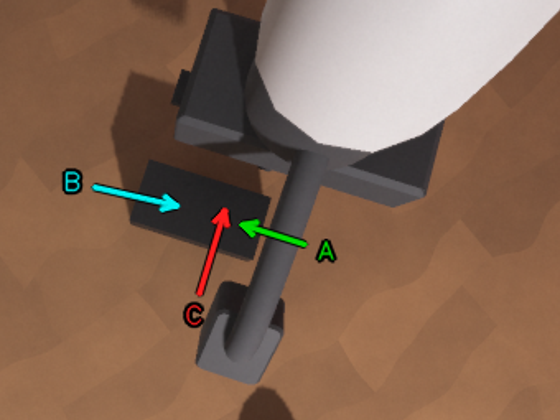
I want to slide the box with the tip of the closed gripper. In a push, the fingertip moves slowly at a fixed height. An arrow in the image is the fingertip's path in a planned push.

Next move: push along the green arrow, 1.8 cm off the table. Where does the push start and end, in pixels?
From (304, 244) to (242, 224)

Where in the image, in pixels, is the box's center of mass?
(199, 211)

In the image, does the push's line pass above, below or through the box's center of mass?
Through it

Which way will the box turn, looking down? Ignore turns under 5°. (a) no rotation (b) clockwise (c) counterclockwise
a
